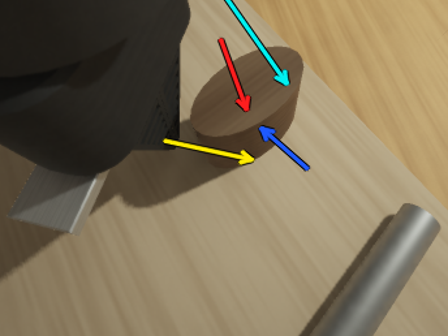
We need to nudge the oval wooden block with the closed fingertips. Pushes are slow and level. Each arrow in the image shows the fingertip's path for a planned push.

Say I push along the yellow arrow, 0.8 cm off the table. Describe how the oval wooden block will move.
It slides, and turns counterclockwise by about 40° (seen from above).

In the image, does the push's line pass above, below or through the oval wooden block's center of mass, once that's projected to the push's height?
Below it

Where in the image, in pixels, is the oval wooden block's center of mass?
(250, 109)

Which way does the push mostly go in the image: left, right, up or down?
right
